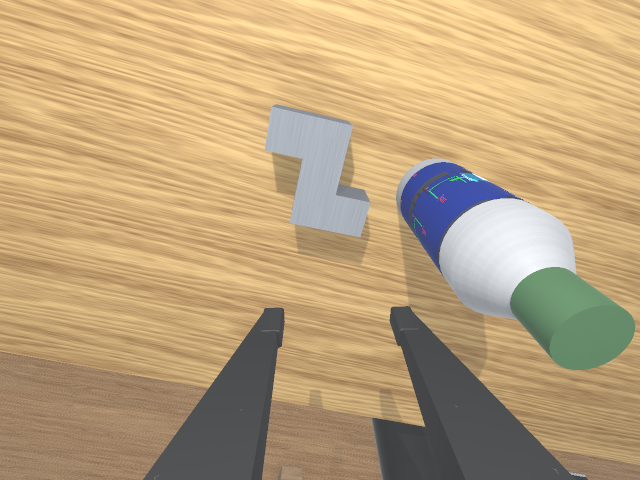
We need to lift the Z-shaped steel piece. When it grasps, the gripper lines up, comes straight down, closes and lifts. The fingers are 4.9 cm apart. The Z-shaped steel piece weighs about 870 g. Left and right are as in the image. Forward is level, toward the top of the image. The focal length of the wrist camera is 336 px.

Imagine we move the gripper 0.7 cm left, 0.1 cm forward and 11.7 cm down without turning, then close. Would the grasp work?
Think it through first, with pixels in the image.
Open fingertips: [287, 221] and [350, 221]
Their height above the table: 1.4 cm
Way in: a finger hits the Z-shaped steel piece at [354, 224].
Answer: No.

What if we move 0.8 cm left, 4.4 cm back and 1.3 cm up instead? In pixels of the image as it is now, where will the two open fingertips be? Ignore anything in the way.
[270, 406] and [371, 405]

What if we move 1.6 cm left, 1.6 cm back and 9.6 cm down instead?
[273, 254] and [339, 253]
